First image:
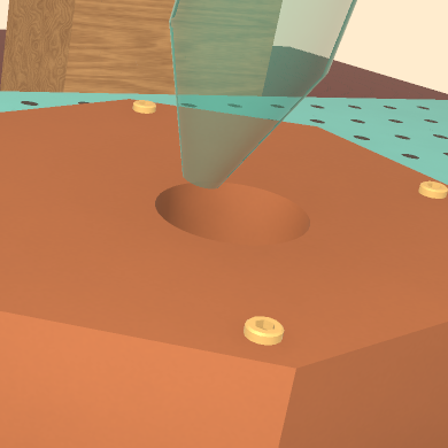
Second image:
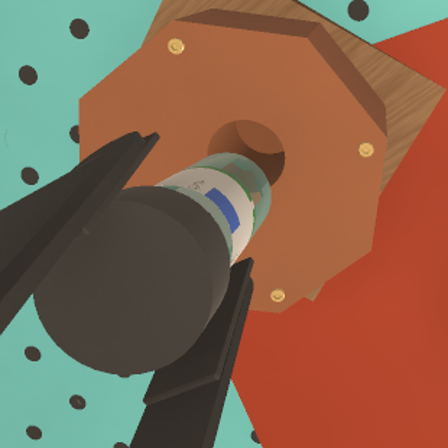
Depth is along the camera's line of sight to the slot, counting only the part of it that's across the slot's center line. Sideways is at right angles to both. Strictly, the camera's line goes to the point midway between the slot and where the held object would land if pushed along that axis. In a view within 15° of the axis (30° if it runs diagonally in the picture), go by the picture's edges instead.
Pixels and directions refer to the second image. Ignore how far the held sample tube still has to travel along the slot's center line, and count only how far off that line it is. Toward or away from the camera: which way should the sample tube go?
Toward the camera
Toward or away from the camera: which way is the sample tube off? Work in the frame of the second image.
Away from the camera
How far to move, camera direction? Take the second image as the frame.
4.6 mm toward the camera.
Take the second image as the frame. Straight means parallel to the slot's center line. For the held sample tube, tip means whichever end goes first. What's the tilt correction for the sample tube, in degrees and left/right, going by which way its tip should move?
6° left
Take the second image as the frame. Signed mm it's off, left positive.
-3.7 mm
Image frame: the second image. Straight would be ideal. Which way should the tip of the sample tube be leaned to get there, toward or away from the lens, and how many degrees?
Toward the lens, 9°
